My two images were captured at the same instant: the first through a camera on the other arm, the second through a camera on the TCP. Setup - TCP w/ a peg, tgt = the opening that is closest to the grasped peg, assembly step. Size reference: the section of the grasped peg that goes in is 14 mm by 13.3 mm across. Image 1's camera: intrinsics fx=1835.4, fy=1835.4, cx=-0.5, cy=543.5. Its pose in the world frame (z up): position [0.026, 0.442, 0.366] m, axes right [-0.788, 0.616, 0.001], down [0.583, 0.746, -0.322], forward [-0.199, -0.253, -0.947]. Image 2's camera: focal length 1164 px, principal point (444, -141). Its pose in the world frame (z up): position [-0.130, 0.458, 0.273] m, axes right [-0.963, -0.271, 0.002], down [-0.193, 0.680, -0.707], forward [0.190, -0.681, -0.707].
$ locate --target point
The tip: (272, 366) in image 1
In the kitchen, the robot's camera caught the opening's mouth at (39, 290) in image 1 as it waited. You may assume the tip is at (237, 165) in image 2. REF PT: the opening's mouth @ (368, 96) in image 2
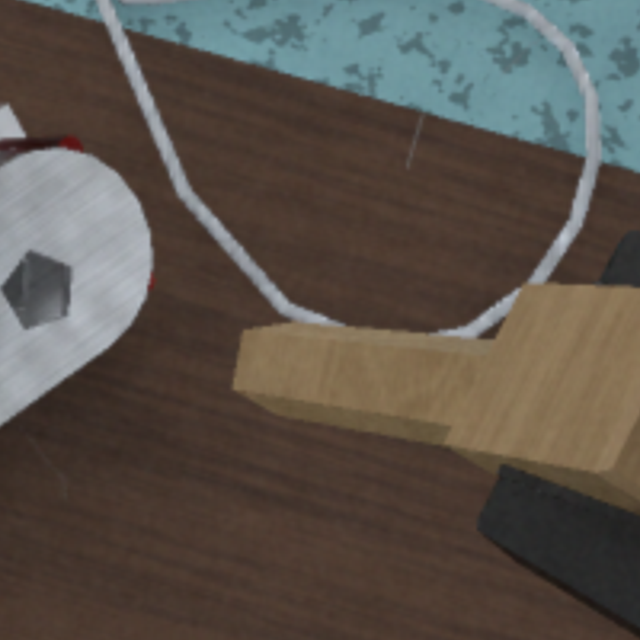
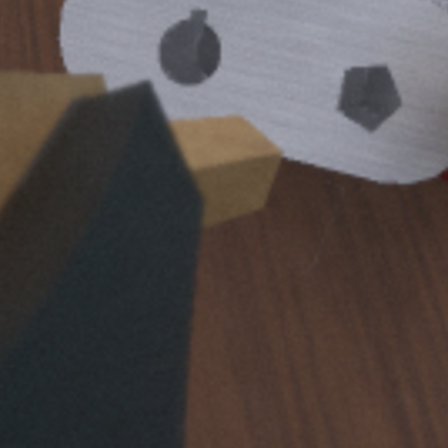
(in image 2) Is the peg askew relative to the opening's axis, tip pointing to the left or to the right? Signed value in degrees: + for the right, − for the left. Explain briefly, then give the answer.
Tip at (237, 165)
10 mm back along its center line: (215, 169)
If it were straight, that would be at (214, 172)
The difference has a component of 1.1 px to the right
At about 6.73 px/mm, that's 1.1 / 6.73 = 0.2 mm
Its rear end leans asin(0.2 / 10) = 1° that way, so its tip points to the left
Final answer: -1
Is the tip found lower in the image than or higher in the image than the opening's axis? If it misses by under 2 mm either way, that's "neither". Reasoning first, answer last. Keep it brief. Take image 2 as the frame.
Tip at (237, 165), opening at (368, 96)
Gap along the axis ≈ 79.9 mm
Pushed straight in, it lands at (360, 129)
Its miss has a component of 33.0 px toward the bottom of the picture
Scale that way ≈ 4.69 px/mm
Offset = 33.0 / 4.69 = 7.0 mm
Final answer: lower
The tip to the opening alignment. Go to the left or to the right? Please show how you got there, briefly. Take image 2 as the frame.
Tip at (237, 165), opening at (368, 96)
Gap along the axis ≈ 79.9 mm
Pushed straight in, it lands at (360, 129)
Its miss has a component of 7.5 px to the left
Scale that way ≈ 4.48 px/mm
Offset = 7.5 / 4.48 = 1.7 mm
Final answer: right
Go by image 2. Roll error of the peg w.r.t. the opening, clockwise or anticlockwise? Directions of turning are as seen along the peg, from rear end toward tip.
anticlockwise
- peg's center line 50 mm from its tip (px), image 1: (473, 393)
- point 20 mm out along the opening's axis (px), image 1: (83, 297)
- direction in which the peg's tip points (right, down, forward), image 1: [-0.36, -0.16, 0.92]
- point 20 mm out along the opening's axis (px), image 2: (346, 100)
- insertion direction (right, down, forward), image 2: [0.16, 0.16, 0.97]
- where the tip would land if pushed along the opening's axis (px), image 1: (57, 322)
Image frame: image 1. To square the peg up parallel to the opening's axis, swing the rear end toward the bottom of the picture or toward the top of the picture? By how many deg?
down, 2 degrees
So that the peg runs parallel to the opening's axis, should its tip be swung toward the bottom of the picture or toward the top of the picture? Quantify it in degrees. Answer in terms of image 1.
up, 2 degrees
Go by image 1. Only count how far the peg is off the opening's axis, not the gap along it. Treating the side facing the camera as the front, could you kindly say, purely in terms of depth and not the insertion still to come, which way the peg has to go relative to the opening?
Toward the front
